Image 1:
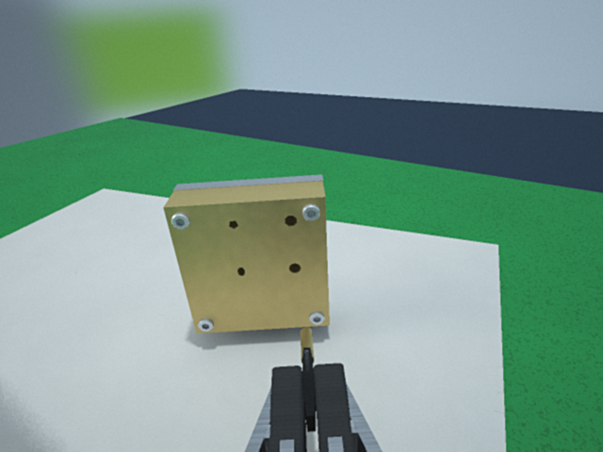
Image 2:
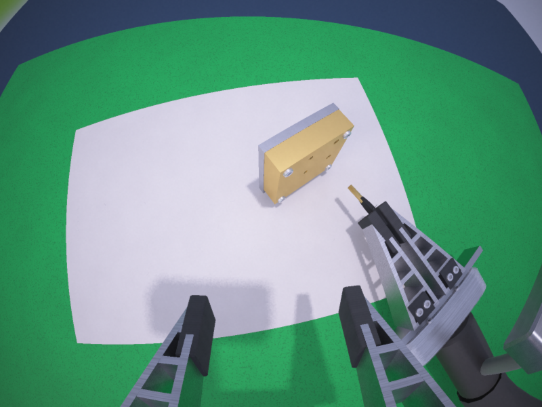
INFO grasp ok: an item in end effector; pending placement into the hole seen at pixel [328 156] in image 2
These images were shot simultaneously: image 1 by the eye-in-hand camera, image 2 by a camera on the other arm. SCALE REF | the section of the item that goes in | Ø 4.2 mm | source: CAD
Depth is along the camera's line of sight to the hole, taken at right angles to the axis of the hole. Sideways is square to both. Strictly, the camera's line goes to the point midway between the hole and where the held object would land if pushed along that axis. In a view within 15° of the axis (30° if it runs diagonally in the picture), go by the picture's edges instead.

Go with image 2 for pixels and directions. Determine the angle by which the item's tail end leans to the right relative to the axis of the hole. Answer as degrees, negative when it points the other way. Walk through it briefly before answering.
Tip at (349, 186)
20 mm back along its center line: (367, 206)
If it were straight, that would be at (366, 207)
The difference has a component of 2.1 px to the right
At about 1.36 px/mm, that's 2.1 / 1.36 = 1.5 mm
Its tail end leans asin(1.5 / 20) = 4° that way, so its tip points to the left
So: 4
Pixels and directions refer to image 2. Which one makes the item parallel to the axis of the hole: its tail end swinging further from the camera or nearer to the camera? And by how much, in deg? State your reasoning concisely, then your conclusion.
If it were straight, the item would be seen about 85° from end-on
It's seen about 78° from end-on
Its tail end leans 85 - 78 = 7° nearer to the camera, so its tip points further from the camera
So: 7 deg further
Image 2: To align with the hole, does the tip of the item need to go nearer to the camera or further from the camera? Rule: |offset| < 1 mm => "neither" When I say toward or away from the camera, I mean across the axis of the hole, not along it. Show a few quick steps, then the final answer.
Image 2: tip at (349, 186), hole at (328, 156)
Image 1: tip at (306, 331), hole at (294, 268)
Let g be the gap along the axis, d the offset away from image 2's camera, and s the offset to the right in image 2
s ≈ -1.9 mm
In image 2 it looks 26.7 mm out along the axis: 0.98 g + 0.22 d = 26.7
In image 1 it looks 22.3 mm out along the axis: 0.58 g + 0.7 d - 0.43 s = 22.3
Solving: g = 25.0 mm, d = 10.0 mm
So: Nearer
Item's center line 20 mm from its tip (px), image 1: (308, 371)
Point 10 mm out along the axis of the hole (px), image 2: (337, 167)
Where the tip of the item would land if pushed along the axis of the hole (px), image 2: (328, 160)
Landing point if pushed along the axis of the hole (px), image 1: (304, 287)
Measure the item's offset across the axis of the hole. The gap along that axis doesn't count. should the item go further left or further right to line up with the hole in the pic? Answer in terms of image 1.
further left
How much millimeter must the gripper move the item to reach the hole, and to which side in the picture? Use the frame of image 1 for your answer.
3.5 mm to the left
